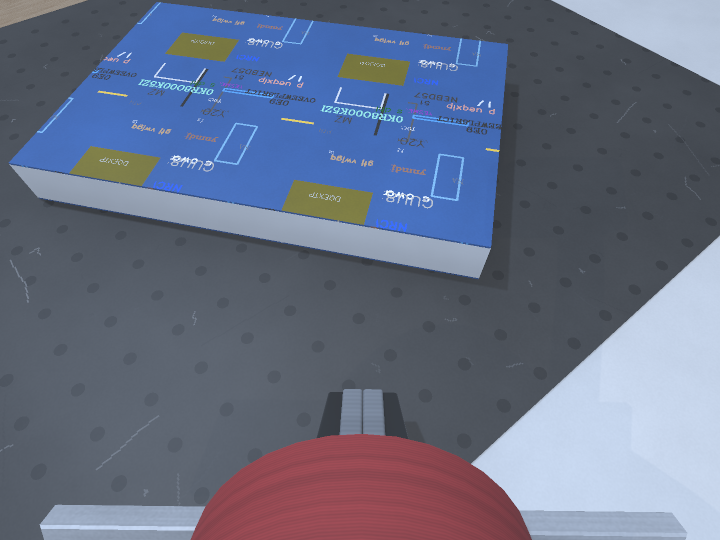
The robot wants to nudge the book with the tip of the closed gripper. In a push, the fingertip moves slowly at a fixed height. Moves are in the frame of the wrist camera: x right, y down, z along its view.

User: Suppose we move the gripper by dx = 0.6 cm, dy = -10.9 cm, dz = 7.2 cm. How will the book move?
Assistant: It slides, and turns counterclockwise by about 25° (seen from above).
